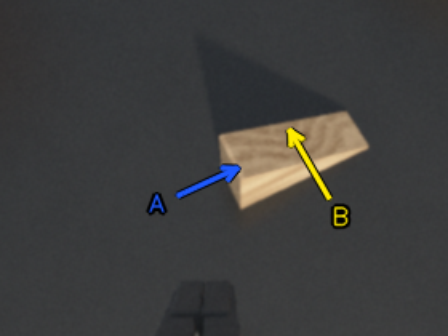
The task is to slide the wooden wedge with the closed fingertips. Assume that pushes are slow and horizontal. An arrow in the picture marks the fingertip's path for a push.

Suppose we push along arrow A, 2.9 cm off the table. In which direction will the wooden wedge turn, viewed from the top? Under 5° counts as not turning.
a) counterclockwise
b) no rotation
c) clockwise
b
